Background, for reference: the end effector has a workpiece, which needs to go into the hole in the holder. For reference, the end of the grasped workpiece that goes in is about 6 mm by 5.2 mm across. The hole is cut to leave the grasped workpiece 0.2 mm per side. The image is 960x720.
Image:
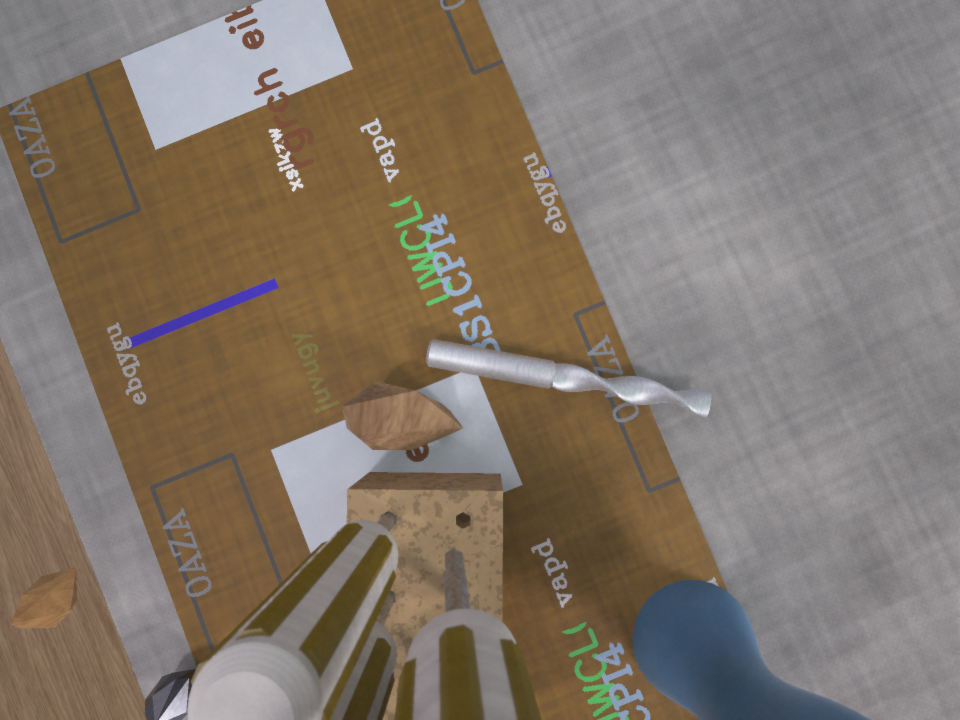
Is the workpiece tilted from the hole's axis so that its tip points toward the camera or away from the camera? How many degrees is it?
4 deg toward
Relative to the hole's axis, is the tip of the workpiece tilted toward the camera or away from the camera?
toward
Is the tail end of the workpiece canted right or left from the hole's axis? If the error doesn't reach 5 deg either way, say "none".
right
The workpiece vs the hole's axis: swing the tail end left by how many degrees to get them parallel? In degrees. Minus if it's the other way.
7
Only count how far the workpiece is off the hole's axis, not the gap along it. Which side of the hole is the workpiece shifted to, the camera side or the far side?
The camera side, 3 mm.
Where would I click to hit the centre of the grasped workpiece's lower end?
(453, 557)
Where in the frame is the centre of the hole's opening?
(462, 520)
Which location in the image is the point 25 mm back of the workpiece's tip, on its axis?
(457, 605)
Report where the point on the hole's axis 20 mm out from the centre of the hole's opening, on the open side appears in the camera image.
(459, 537)
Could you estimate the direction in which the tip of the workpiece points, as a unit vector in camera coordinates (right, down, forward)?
[-0.10, -0.05, 0.99]
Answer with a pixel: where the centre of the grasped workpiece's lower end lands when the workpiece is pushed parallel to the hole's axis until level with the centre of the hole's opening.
(462, 511)
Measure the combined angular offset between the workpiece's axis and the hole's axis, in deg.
8
